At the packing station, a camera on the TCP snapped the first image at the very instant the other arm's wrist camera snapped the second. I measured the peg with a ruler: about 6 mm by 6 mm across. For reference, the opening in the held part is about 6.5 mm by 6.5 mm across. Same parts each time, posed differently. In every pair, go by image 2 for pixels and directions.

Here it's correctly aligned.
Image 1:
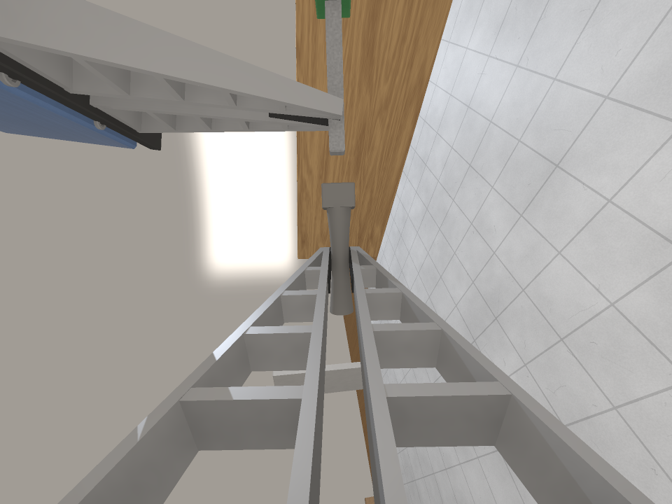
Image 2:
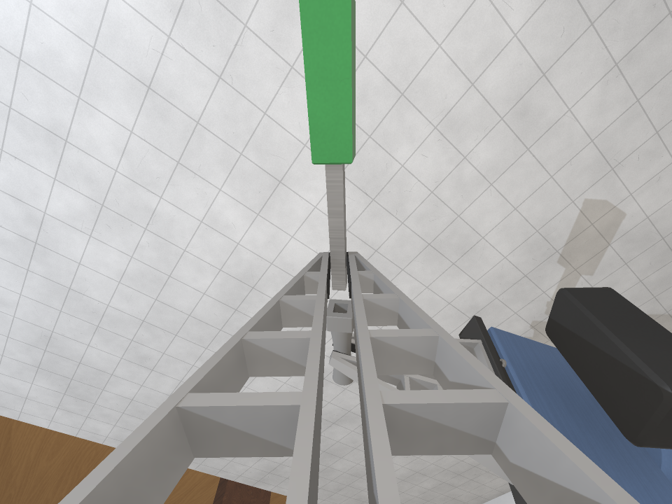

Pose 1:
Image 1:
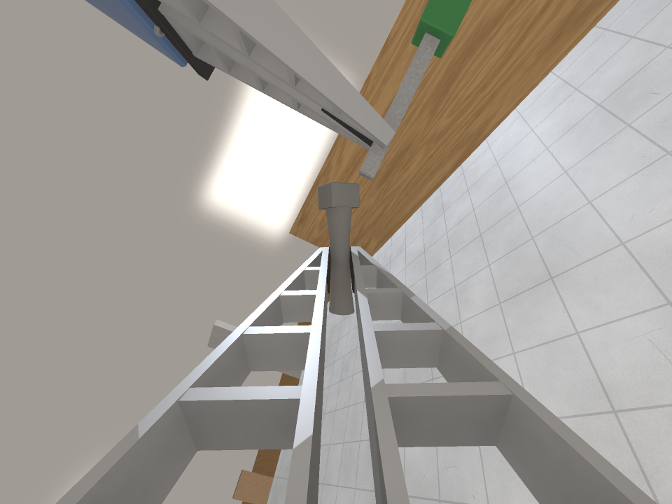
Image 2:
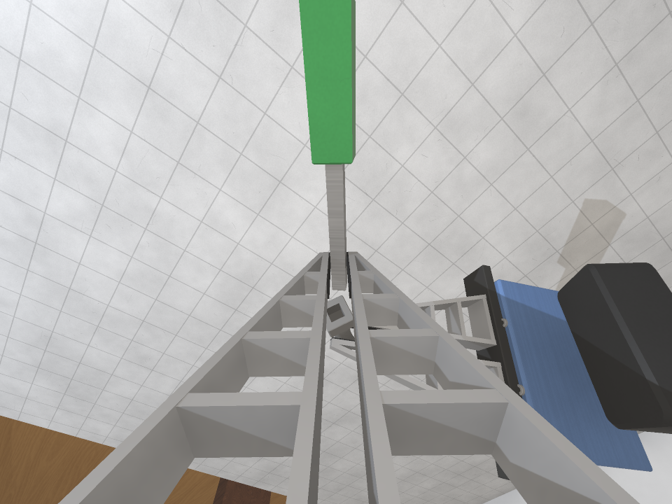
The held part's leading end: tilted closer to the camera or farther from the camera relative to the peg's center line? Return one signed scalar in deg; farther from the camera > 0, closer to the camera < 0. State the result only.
-27

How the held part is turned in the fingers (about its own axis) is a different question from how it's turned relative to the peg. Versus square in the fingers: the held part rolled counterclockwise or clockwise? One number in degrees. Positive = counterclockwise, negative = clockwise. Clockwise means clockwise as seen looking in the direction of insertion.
-30

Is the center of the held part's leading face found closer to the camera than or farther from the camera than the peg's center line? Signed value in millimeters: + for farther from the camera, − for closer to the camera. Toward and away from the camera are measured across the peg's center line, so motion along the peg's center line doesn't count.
-8.0
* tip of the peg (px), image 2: (339, 287)
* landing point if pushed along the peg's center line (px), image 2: (334, 298)
